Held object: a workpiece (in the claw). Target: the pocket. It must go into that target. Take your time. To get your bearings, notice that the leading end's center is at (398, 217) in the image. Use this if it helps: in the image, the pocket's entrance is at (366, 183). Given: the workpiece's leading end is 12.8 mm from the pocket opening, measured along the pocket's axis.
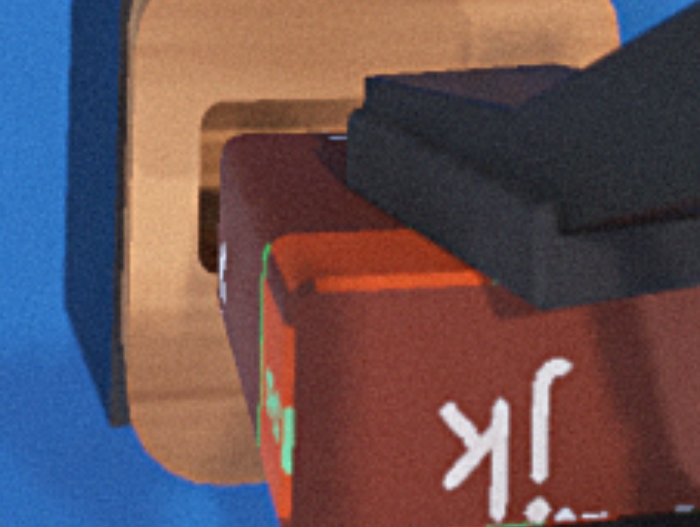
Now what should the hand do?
It's lined up and straight, so slide it straight in.
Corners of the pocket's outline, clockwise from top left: (201, 100), (528, 94), (524, 262), (196, 276)
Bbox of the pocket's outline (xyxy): [196, 94, 528, 276]
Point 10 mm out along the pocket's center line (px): (390, 213)
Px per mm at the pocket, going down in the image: 9.8
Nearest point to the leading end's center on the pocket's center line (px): (397, 222)
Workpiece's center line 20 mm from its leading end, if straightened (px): (461, 298)
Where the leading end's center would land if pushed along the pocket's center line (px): (367, 179)
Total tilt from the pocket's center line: 0 degrees
